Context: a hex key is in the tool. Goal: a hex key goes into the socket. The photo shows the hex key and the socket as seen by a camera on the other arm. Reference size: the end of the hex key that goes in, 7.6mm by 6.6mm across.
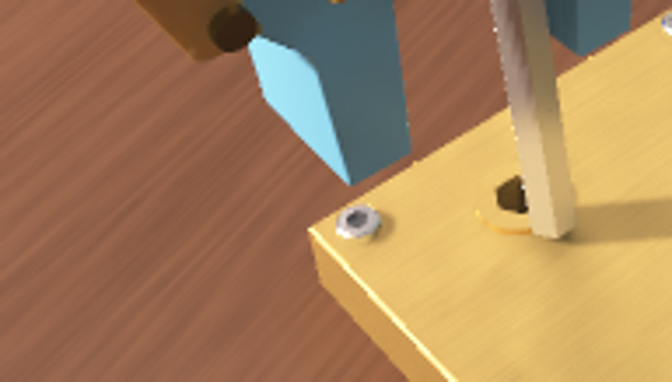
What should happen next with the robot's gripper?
Swing the hex key's tail end 3° to the right, pivoting on its bottom. Shift the hex key 4.5 mm to the left and 6.1 mm further from the camera. Then guide it straight in.
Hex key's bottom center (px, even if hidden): [553, 220]
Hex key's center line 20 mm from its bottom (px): [537, 125]
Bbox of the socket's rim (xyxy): [495, 176, 544, 213]
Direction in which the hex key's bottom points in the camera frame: [0.09, 0.77, 0.63]
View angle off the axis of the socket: 43°
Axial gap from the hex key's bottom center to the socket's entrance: 0.3 mm
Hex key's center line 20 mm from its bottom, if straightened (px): [544, 121]
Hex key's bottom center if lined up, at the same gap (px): [519, 193]
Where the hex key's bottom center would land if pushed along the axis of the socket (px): [553, 222]
